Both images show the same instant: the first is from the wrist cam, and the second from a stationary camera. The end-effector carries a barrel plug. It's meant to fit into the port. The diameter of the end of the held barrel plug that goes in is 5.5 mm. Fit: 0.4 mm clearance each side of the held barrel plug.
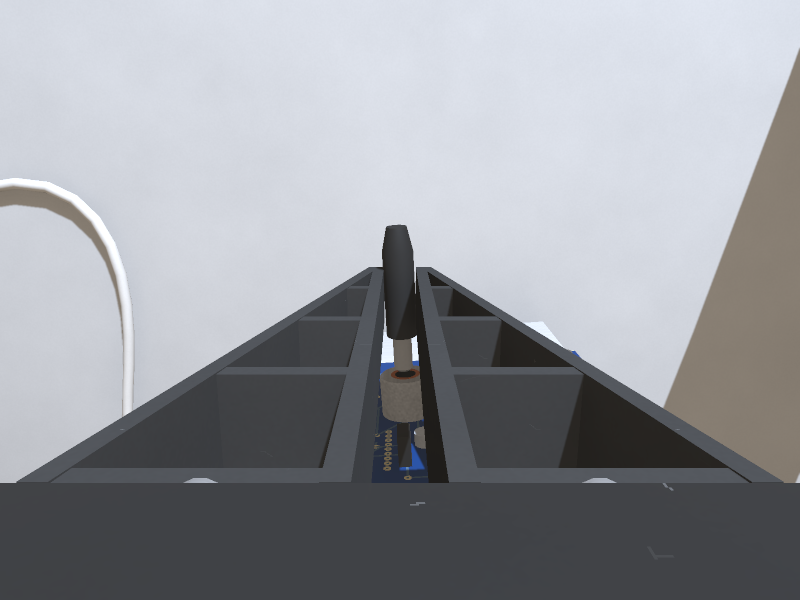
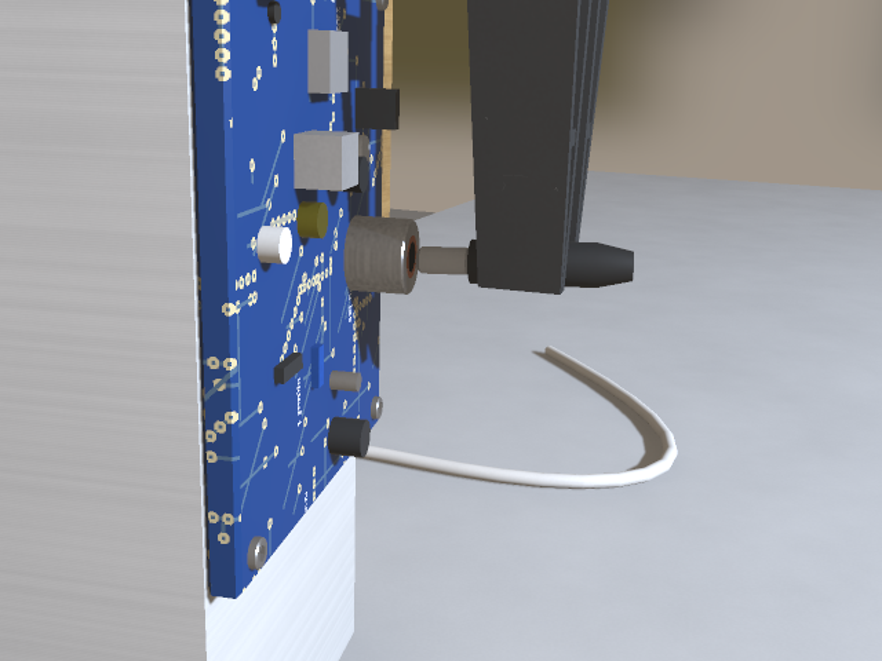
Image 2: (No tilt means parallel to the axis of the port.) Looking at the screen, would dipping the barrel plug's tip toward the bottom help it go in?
No

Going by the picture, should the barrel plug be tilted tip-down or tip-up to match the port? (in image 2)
tip-up

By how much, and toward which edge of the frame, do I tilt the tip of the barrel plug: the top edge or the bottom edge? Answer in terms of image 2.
2.1° toward the top edge

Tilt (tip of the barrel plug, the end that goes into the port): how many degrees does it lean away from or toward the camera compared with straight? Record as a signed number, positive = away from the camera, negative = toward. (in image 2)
1.5°
